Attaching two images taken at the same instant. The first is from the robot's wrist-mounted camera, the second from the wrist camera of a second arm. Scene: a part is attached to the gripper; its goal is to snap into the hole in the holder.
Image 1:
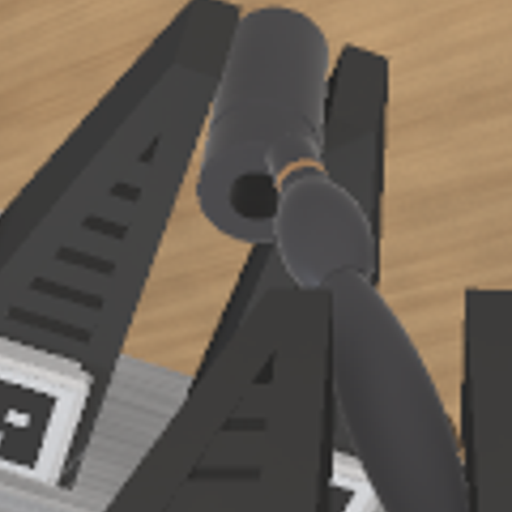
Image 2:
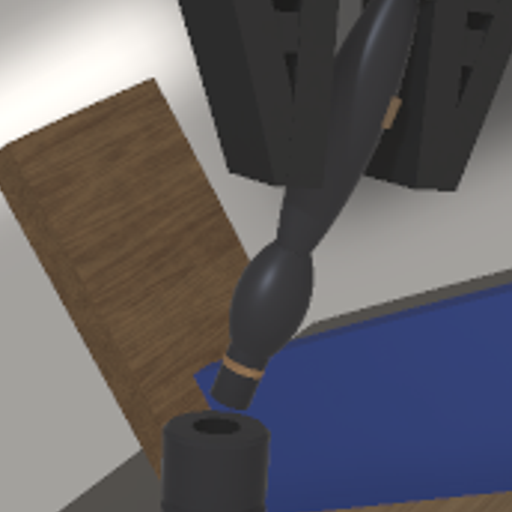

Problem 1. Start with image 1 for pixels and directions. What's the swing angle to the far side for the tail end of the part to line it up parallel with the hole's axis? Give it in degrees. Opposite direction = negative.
-7
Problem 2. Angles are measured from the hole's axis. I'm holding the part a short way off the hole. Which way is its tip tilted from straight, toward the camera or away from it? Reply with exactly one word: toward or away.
toward
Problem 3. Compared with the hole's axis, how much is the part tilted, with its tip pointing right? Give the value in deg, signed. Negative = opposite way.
-18
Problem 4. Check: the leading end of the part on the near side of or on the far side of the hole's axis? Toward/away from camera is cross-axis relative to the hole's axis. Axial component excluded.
Near side
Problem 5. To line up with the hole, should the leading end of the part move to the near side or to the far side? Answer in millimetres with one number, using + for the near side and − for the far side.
-4.4
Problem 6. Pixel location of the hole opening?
(256, 196)
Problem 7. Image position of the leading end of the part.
(290, 153)
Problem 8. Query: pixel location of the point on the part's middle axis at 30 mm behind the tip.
(413, 466)
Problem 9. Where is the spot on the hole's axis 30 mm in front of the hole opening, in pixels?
(220, 469)
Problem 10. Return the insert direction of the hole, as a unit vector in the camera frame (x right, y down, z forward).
[0.03, -0.62, 0.78]
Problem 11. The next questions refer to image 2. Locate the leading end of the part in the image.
(229, 400)
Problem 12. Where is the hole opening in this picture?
(216, 426)
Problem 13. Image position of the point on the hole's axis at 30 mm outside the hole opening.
(231, 50)
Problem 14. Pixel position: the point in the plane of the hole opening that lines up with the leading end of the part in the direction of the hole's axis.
(228, 408)
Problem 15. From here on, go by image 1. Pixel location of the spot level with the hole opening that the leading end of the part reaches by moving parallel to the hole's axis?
(291, 148)
